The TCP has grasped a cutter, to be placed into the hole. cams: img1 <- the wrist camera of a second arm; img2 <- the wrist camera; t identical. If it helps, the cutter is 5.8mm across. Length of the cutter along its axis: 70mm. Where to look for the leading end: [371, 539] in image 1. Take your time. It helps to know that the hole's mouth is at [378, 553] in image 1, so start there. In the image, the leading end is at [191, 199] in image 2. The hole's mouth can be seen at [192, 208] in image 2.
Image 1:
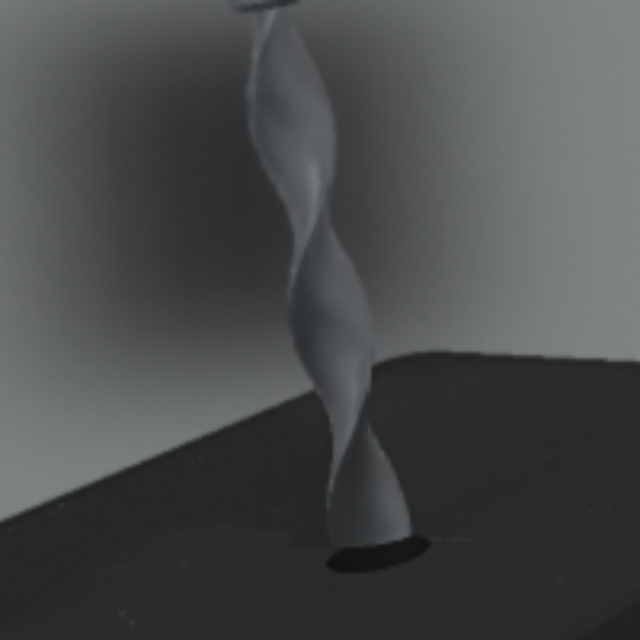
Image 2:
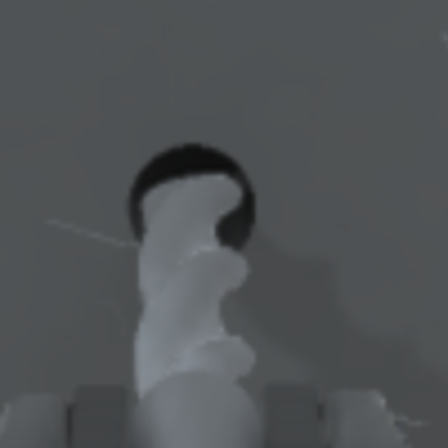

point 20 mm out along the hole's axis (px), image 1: [326, 282]
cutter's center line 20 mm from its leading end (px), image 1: [319, 267]
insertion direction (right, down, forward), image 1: [0.17, 0.98, 0.13]
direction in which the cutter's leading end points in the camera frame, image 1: [0.17, 0.98, 0.12]
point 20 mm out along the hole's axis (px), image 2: [194, 312]
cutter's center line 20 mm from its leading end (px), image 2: [193, 304]
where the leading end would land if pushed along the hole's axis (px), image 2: [191, 193]
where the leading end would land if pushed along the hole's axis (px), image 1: [375, 557]

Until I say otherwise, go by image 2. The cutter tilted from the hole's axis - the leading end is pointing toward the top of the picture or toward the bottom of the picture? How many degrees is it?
0°

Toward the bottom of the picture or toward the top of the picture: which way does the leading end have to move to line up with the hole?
down

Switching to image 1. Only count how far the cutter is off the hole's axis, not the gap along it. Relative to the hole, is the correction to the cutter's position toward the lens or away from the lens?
Away from the lens

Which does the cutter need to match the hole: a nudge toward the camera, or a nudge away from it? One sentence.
It needs a nudge away from the camera.
